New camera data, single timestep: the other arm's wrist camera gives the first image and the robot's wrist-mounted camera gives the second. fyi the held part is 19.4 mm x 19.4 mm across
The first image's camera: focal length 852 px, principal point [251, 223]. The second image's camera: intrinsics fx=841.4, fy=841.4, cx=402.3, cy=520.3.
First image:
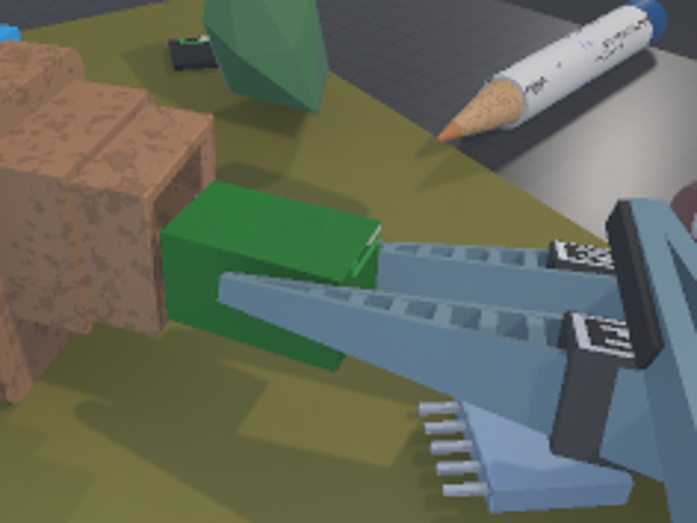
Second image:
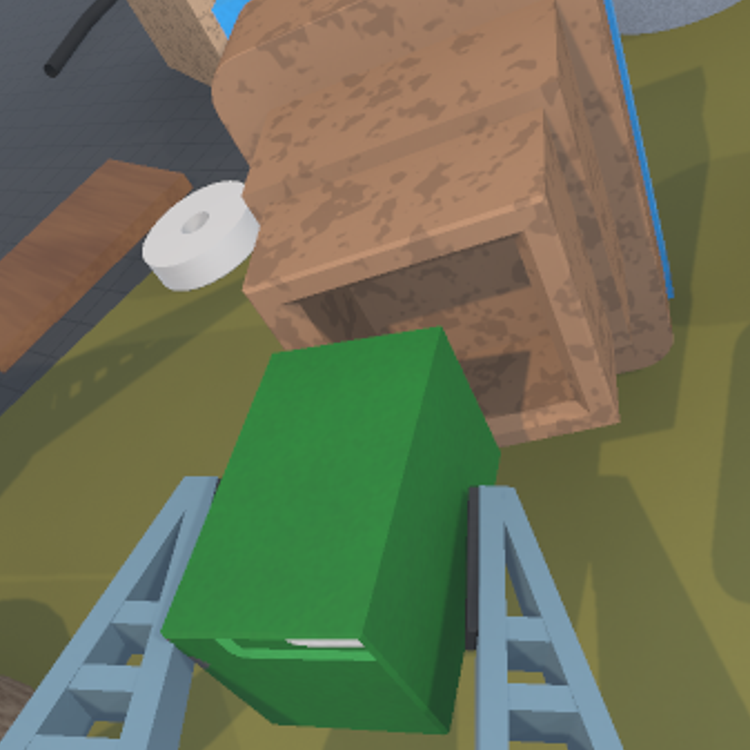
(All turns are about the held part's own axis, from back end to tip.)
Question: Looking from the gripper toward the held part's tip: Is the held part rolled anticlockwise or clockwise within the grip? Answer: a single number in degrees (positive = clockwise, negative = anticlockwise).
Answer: -22

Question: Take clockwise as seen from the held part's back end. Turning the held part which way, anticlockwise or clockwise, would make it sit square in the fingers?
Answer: clockwise
